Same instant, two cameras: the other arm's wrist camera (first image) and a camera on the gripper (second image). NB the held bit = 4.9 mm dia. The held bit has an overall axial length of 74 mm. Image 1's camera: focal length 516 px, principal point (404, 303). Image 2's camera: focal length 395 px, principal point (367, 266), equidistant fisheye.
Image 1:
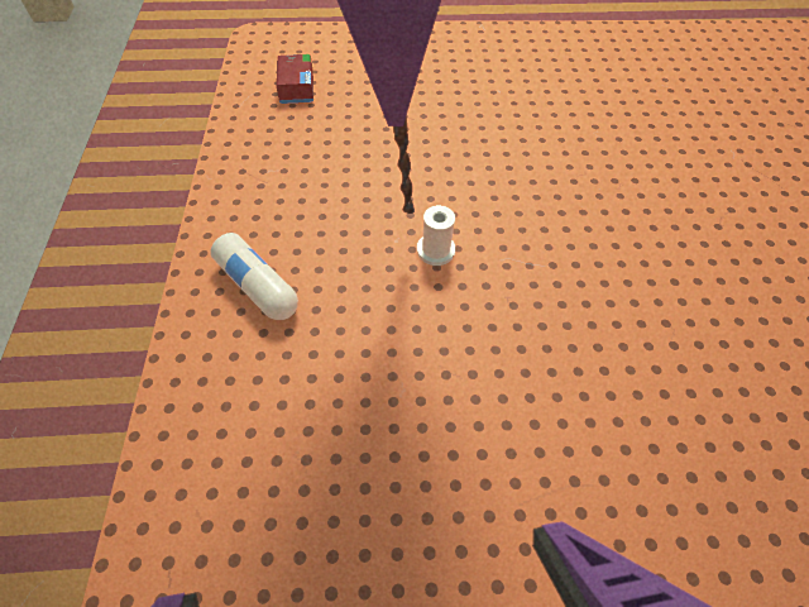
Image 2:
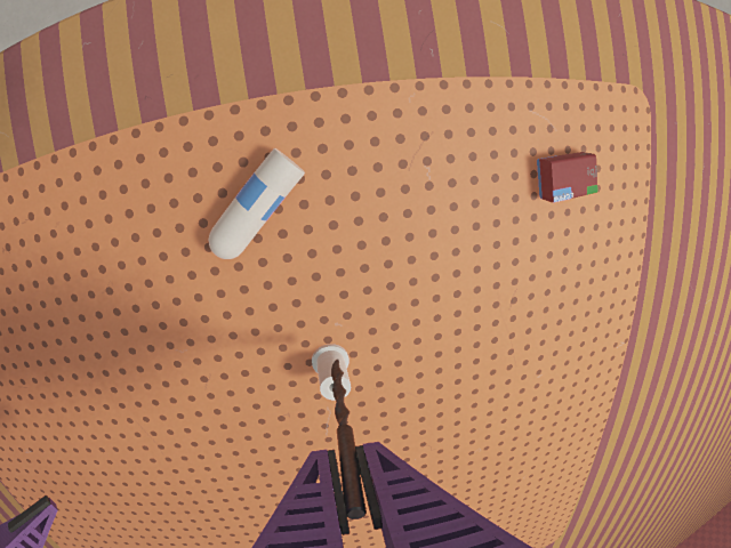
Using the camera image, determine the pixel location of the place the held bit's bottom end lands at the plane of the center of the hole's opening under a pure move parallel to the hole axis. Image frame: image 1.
(408, 213)

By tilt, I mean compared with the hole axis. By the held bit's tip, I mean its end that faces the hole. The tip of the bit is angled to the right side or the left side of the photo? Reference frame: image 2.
It is angled to the right side.

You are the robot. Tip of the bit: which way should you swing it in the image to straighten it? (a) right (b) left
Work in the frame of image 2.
b

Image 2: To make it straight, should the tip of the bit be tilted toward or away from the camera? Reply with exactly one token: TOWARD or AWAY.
TOWARD

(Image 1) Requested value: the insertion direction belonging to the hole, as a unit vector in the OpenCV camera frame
[-0.02, 0.54, 0.84]

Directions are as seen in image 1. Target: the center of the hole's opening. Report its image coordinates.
(439, 217)

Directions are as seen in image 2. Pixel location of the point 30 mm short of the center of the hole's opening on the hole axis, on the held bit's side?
(345, 439)

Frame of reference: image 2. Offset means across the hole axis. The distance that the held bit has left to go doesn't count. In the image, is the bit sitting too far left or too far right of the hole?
Right

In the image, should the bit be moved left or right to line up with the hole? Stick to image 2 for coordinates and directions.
Left

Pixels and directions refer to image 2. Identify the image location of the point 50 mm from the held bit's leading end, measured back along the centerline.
(347, 450)

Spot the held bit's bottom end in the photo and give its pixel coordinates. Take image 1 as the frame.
(408, 211)

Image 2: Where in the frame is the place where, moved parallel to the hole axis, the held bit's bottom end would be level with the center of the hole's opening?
(336, 362)

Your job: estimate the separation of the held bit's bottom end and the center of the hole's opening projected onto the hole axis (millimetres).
1.3 mm

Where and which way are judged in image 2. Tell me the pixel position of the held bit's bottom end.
(336, 364)

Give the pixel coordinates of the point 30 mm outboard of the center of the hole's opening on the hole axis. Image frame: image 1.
(445, 159)

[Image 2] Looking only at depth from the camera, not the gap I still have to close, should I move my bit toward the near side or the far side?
Toward the far side.

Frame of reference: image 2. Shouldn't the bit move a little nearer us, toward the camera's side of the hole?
No

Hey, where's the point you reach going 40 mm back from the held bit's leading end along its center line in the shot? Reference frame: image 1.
(400, 133)

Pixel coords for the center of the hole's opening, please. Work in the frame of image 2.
(335, 388)
